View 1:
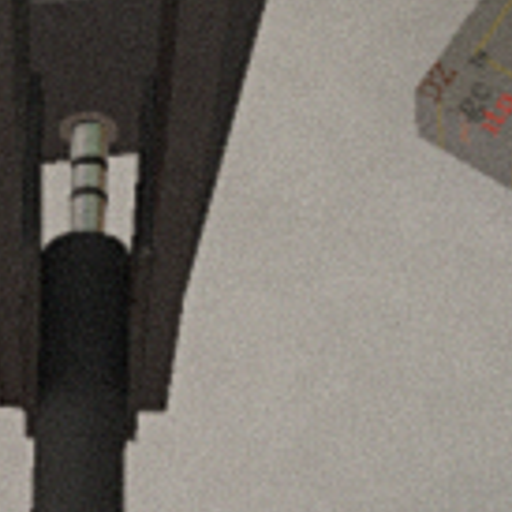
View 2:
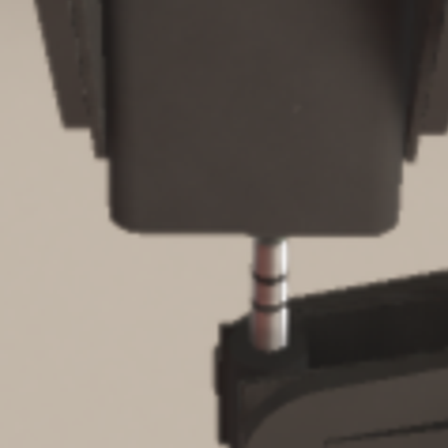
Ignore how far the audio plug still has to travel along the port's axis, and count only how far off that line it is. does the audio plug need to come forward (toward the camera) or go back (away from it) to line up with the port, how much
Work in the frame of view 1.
back, 9.4 mm
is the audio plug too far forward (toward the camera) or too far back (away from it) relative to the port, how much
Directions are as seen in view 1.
too far forward, 9.4 mm
